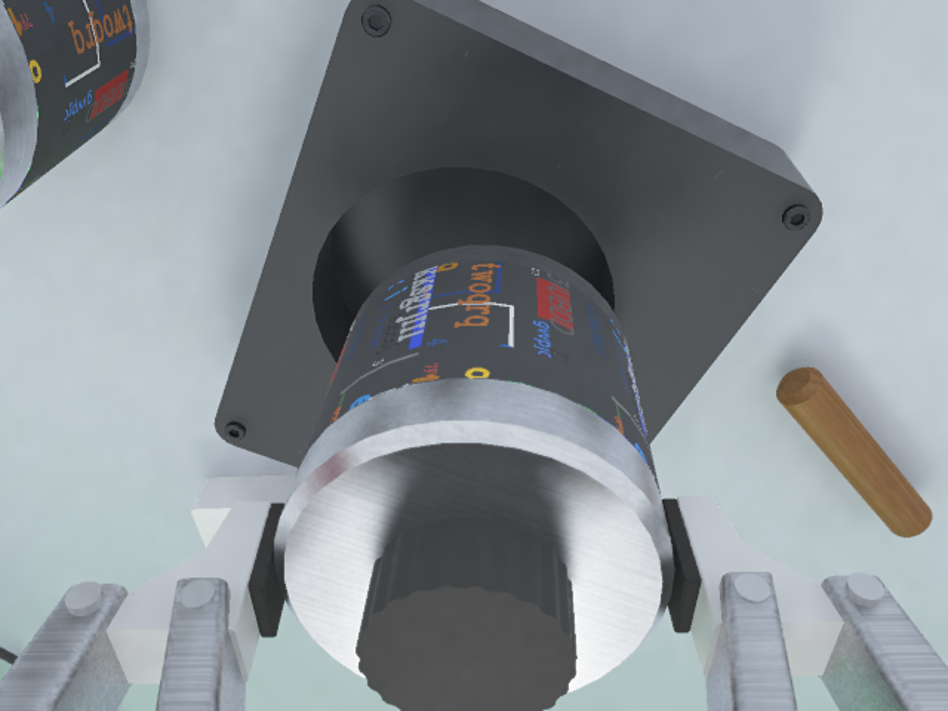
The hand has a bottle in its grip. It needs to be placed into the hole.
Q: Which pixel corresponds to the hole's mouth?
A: (462, 311)
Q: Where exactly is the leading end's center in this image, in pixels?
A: (486, 370)
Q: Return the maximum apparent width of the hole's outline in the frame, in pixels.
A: 303
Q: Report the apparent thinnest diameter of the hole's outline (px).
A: 256
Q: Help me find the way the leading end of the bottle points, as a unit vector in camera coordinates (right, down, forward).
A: [0.05, -0.53, 0.85]
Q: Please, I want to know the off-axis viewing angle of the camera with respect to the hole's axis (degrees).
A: 32
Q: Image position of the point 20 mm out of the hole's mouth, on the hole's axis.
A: (455, 366)
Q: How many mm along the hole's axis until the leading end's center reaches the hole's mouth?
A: 10.3 mm
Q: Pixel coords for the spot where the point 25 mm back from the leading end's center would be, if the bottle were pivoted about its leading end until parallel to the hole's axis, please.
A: (481, 452)
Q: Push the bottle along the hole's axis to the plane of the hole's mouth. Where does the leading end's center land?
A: (488, 342)
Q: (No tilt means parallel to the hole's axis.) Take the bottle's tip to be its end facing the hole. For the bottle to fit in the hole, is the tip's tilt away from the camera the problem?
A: Yes
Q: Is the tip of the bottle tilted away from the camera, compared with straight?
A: Yes
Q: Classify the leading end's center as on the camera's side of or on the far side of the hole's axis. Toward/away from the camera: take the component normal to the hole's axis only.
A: Far side
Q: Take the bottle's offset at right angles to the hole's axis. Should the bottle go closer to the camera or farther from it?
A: Closer
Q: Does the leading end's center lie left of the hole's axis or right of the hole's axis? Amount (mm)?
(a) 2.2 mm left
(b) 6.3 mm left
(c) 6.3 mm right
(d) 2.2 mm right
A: c
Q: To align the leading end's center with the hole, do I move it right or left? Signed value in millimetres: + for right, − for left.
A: -6.3
